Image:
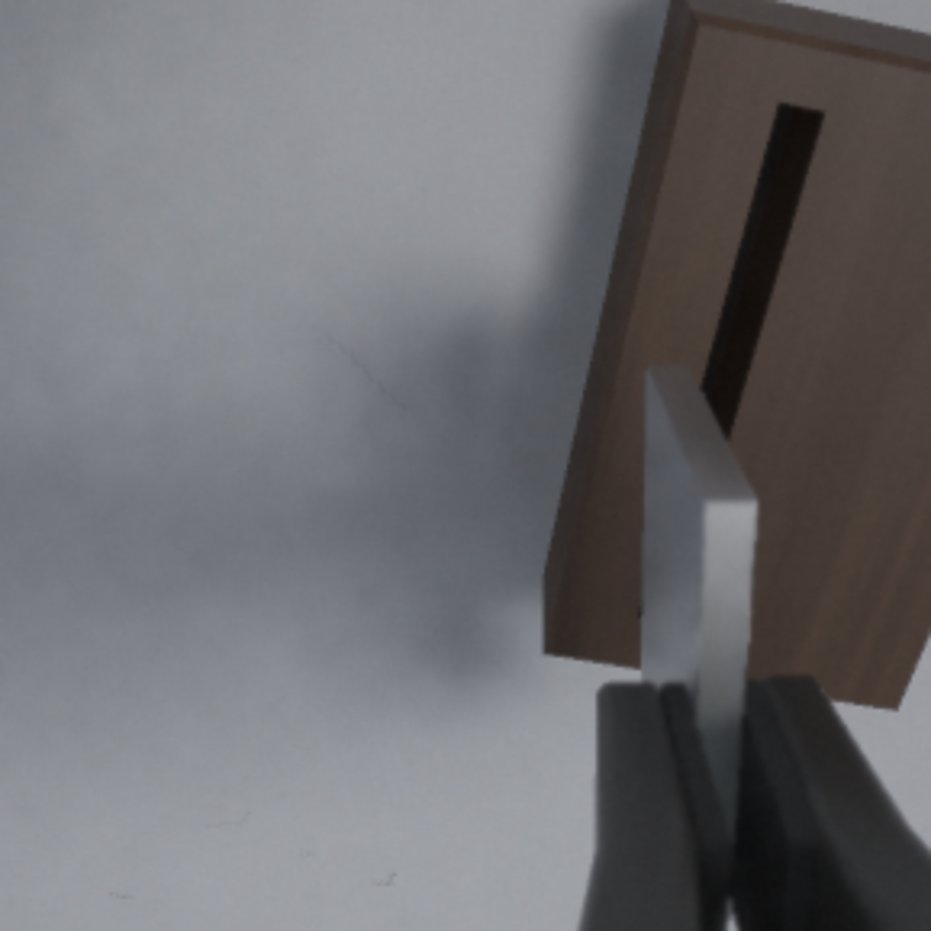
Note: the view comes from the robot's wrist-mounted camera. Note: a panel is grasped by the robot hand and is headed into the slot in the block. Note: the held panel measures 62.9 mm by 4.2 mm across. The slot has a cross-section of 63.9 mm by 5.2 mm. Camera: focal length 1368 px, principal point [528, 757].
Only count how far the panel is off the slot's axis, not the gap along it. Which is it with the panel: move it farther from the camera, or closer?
Move it closer to the camera, 19.0 mm.

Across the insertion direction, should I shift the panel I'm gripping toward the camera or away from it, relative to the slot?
I should shift it toward the camera.

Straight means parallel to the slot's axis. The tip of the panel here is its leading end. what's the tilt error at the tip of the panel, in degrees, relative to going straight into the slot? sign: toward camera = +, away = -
-6.1°

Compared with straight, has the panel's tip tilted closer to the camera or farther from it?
Farther from the camera.

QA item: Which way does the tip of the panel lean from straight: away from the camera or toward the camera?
The tip leans 6.1° away from the camera.

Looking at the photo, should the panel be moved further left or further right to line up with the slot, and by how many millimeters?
Further right, 12.3 mm

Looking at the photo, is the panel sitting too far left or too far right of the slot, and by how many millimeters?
Too far left, 12.3 mm

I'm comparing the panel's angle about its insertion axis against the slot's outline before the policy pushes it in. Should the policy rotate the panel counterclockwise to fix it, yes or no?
No.

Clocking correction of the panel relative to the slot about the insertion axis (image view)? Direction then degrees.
CW 11.9 deg

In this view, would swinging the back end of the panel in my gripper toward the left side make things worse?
No

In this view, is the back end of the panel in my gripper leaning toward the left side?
No
